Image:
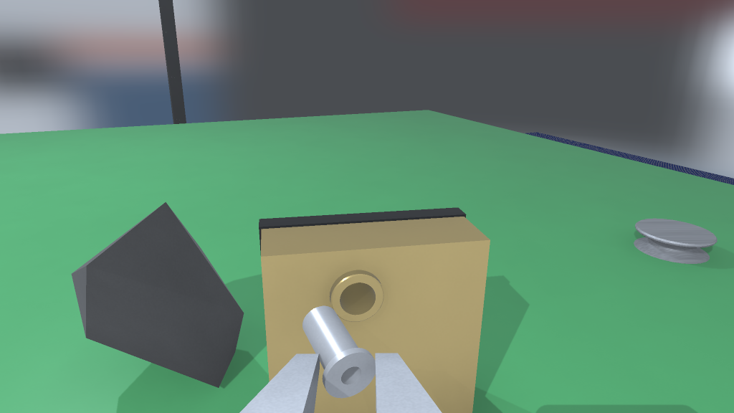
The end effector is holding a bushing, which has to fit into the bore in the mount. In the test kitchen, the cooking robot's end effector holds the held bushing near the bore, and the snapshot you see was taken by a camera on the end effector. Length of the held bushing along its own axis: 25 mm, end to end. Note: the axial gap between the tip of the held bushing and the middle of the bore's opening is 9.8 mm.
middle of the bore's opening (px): [357, 298]
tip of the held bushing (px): [319, 321]
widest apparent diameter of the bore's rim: 37 px
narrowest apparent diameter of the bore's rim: 31 px
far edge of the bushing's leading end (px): [323, 334]
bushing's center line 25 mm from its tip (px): [351, 375]
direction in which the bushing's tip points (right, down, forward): [-0.42, -0.39, 0.82]
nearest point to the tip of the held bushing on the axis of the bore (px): [363, 314]
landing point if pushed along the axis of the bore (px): [316, 305]
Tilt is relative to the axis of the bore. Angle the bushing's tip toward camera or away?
away
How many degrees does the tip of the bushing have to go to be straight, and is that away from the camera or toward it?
9°, away from the camera
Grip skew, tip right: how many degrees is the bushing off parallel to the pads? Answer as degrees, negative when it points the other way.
-25
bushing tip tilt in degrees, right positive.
-12
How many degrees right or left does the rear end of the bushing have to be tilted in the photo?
12° left.
